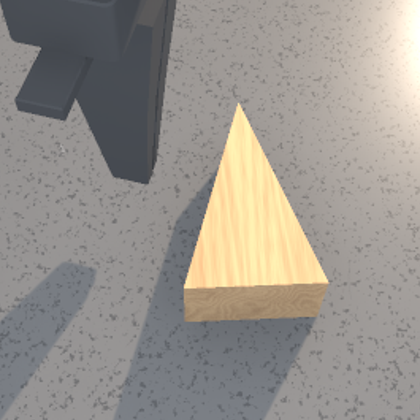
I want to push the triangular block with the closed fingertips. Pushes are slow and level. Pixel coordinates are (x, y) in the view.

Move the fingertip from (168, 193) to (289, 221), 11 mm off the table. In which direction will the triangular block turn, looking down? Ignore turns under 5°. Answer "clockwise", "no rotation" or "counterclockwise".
clockwise
